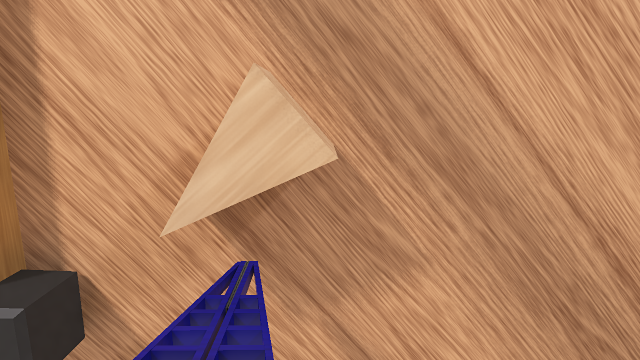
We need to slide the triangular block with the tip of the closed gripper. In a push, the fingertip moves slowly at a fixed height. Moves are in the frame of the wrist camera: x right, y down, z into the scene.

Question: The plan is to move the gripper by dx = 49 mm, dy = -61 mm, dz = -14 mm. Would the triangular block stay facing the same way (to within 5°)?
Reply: No.

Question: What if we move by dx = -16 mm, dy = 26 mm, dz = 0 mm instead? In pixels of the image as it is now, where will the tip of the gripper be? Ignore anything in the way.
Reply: (212, 324)

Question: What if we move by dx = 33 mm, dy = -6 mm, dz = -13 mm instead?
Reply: (321, 259)

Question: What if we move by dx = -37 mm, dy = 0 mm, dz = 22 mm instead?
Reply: (184, 255)

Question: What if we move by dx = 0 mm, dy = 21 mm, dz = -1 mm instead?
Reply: (246, 313)

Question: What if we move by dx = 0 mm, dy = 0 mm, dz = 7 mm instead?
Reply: (251, 261)
